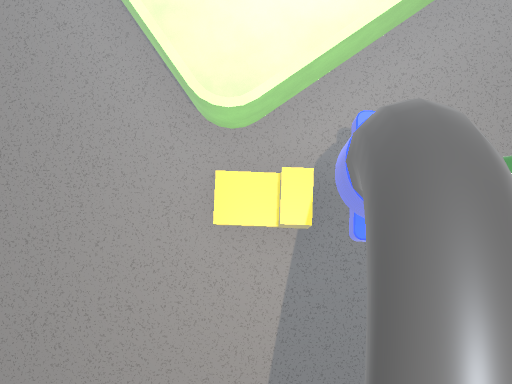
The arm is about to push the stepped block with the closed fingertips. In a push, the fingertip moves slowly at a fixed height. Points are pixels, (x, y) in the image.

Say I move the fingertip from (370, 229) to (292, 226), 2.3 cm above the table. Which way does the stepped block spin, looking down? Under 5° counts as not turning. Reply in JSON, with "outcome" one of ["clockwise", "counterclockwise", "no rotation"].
{"outcome": "clockwise"}
